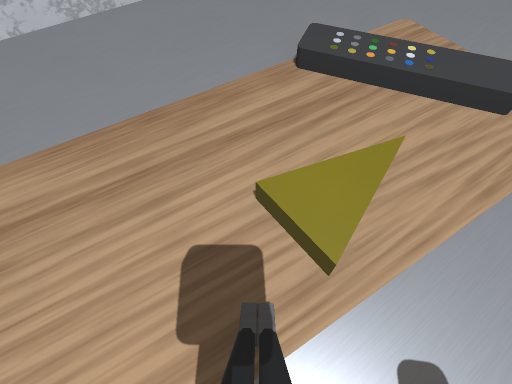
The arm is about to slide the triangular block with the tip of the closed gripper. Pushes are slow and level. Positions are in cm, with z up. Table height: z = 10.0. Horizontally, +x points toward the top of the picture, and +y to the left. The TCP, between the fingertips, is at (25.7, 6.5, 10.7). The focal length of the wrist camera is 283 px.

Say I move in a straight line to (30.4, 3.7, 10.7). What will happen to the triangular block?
It slides along with almost no turn.

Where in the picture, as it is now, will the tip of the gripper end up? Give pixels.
(305, 225)

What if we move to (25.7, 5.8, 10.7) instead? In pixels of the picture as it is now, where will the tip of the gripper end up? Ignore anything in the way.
(272, 309)

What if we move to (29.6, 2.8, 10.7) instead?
(323, 236)

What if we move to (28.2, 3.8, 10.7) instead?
(308, 260)

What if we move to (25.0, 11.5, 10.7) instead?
(156, 324)
